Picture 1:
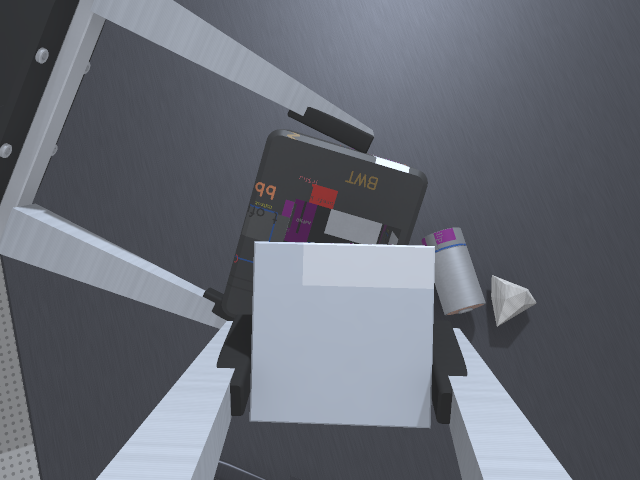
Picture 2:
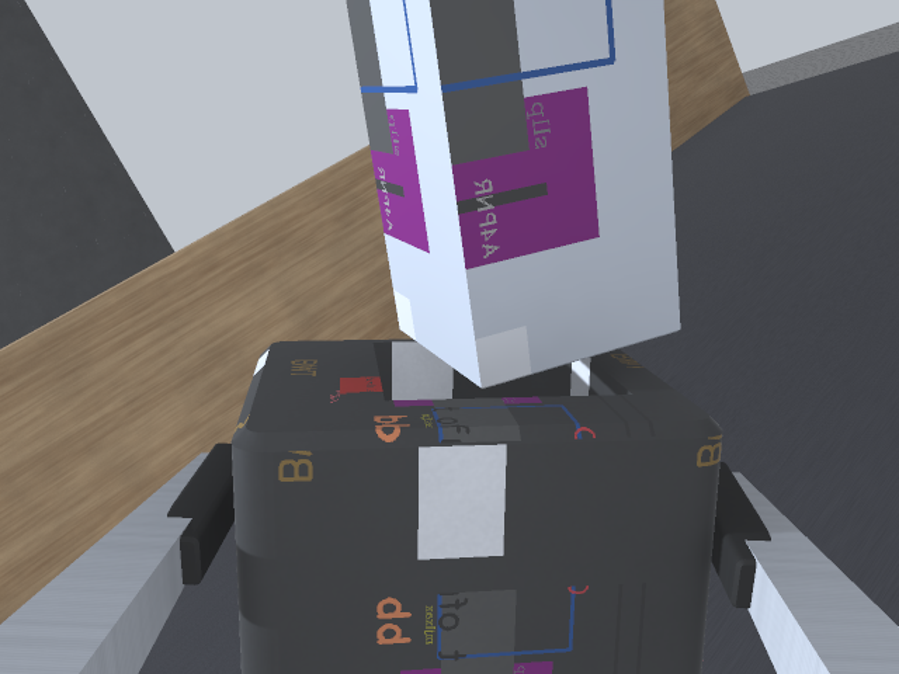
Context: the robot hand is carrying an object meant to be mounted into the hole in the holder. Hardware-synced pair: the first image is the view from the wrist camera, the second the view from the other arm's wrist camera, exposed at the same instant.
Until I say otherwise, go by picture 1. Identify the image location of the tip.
[342, 297]
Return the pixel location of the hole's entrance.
[332, 265]
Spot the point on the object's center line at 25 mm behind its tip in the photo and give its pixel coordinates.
[342, 304]
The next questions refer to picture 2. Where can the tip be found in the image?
[531, 331]
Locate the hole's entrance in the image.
[489, 365]
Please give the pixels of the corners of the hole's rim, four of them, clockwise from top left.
[373, 342], [567, 339], [633, 394], [384, 400]
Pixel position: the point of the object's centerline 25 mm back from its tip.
[514, 184]
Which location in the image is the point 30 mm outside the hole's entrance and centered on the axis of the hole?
[493, 178]
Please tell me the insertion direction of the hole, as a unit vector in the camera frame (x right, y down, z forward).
[-0.01, 0.98, 0.22]
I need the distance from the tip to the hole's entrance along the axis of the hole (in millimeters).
4
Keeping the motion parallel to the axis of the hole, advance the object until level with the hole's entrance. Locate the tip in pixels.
[530, 356]
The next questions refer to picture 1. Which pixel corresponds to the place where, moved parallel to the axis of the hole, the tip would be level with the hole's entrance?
[342, 293]
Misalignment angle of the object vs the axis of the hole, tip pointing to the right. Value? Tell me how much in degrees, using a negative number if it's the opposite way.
2
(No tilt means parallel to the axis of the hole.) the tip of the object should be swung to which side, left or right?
left
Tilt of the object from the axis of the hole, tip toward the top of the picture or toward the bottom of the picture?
Down
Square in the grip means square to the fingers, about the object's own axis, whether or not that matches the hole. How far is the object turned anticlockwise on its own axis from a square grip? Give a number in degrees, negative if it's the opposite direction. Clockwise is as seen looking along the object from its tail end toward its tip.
0
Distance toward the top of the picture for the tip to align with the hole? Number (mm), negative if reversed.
9
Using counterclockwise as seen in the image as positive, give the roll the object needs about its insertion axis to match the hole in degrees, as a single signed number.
-15
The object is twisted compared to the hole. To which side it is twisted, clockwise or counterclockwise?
Counterclockwise
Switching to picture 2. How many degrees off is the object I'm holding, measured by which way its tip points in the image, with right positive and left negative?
8°
